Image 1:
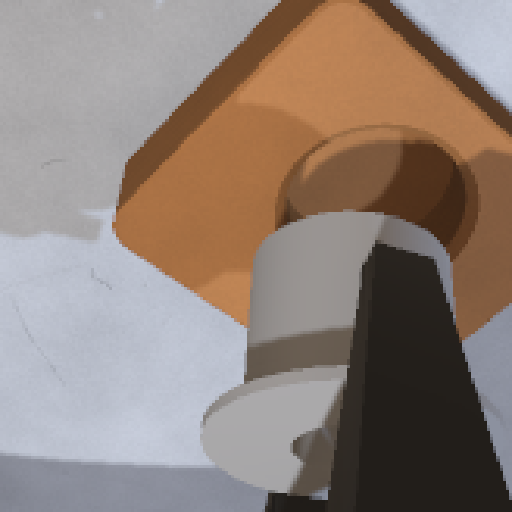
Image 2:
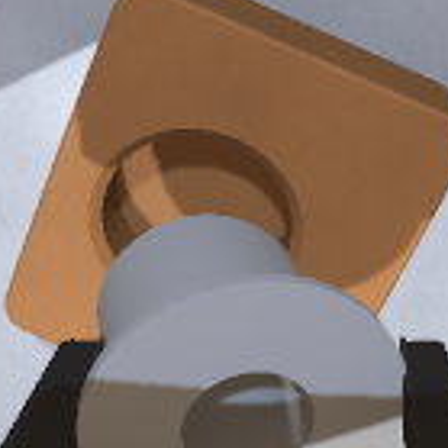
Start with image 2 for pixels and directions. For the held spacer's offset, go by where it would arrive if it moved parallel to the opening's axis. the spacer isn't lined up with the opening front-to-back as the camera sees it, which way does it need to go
forward, toward the camera
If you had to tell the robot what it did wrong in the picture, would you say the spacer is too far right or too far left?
I'd say it's too far right.
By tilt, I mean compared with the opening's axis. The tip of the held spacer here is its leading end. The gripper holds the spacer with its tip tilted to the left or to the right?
The tip is tilted to the left.
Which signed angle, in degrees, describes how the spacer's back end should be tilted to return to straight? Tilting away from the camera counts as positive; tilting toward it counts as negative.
+5.4°
